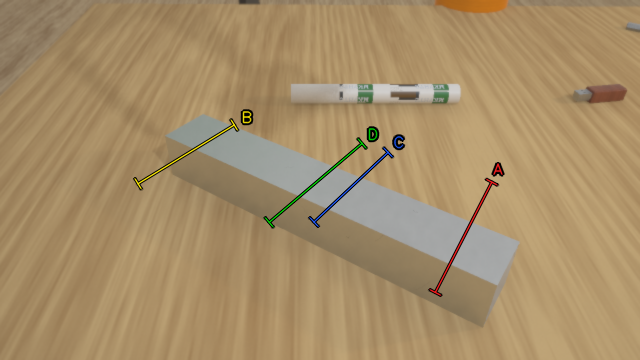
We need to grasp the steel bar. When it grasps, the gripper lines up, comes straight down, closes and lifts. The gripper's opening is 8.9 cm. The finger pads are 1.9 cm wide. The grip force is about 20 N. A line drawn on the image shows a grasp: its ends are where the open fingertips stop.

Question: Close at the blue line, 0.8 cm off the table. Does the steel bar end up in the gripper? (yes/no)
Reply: no
